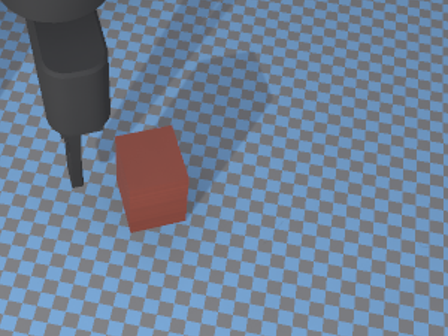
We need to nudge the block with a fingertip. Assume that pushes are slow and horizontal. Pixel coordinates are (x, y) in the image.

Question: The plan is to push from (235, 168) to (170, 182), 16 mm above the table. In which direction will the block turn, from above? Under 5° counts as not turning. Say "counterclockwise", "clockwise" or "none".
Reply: none
